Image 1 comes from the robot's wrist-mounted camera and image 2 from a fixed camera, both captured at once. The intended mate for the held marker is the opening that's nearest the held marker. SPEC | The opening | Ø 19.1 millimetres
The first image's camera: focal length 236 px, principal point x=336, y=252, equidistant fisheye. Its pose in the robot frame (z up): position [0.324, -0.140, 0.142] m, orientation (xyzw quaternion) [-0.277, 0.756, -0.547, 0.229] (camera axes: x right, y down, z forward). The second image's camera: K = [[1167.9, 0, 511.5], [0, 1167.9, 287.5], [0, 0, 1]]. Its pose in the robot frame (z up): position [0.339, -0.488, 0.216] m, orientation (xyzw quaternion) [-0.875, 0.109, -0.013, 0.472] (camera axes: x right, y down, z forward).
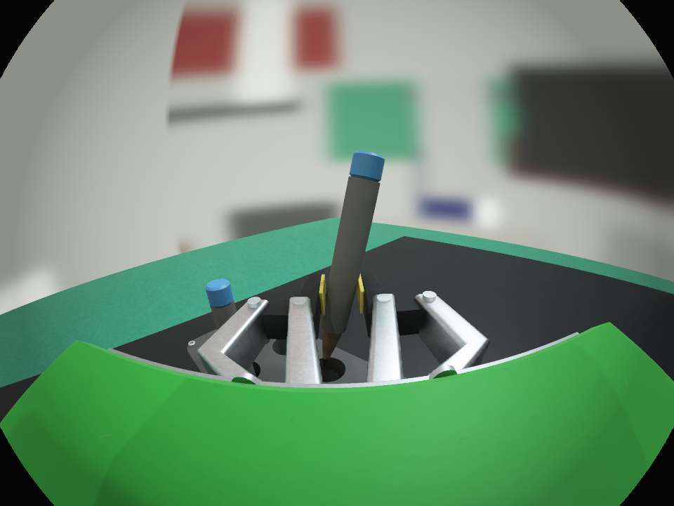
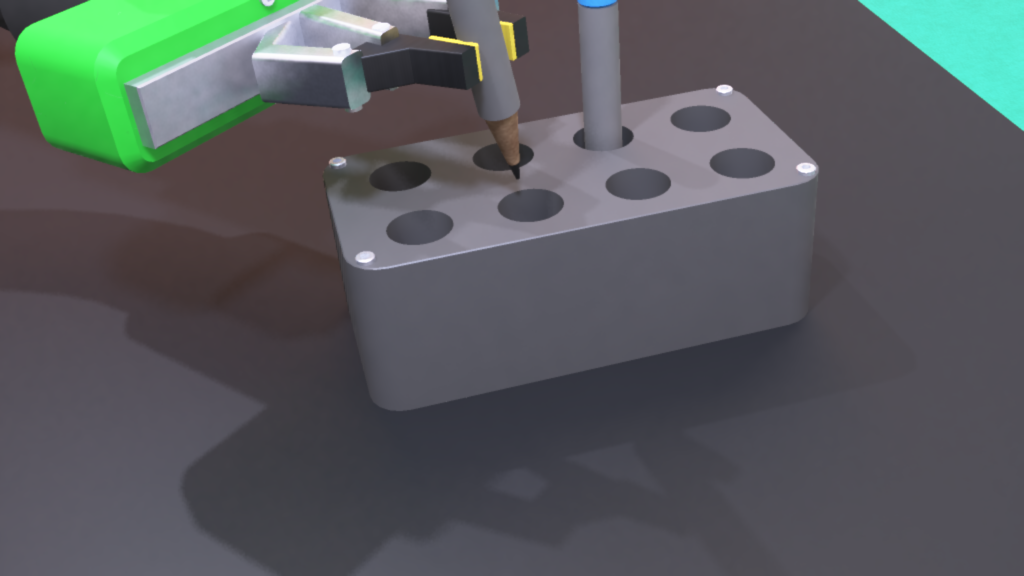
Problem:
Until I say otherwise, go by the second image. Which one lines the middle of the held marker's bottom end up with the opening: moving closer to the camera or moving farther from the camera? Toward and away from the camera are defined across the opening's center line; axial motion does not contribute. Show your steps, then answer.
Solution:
The second image: bottom at x=517, y=178, opening at x=530, y=205
The first image: bottom at x=324, y=366, opening at x=327, y=369
Let g be the gap along the axis, d the offset away from the second image's camera, and s the offset to the right in the second image
s ≈ -3.0 mm
In the second image it looks 7.9 mm out along the axis: 0.87 g + 0.5 d = 7.9
In the first image it looks -1.5 mm across the axis (right is positive): -0.84 d - 0.54 s = -1.5
Solving: g = 6.9 mm, d = 3.7 mm
Answer: closer
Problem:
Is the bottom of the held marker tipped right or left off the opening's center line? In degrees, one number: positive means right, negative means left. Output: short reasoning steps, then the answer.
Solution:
Bottom at x=517, y=178
50 mm back along its center line: x=478, y=30
If it were straight, that would be at x=503, y=10
The difference has a component of 26.0 px left
At about 3.86 px/mm, that's 26.0 / 3.86 = 6.7 mm
Its top leans asin(6.7 / 50) = 8° that way, so its bottom points right
Answer: 8
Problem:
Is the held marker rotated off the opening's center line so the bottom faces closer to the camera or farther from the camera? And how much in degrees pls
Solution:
11 deg farther
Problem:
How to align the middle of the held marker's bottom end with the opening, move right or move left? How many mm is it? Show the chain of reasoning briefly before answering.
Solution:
Bottom at x=517, y=178, opening at x=530, y=205
Gap along the axis ≈ 7.0 mm
Pushed straight in, it lands at x=519, y=199
Its miss has a component of 10.4 px left
Scale that way ≈ 3.48 px/mm
Offset = 10.4 / 3.48 = 3.0 mm
Answer: 3.0 mm right
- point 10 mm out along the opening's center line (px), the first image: x=326, y=355
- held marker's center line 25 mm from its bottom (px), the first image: x=333, y=326
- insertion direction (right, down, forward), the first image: [0.04, 0.95, 0.30]
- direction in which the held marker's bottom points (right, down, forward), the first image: [-0.19, 0.94, 0.29]
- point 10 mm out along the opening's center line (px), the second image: x=528, y=174
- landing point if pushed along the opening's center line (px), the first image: x=325, y=375
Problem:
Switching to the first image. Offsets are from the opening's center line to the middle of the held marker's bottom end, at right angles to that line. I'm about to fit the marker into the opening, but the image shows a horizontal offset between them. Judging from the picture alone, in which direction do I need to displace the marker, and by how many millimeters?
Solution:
Right, 1.6 mm.
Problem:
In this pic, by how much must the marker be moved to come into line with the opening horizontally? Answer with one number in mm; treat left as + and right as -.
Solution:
-1.6 mm
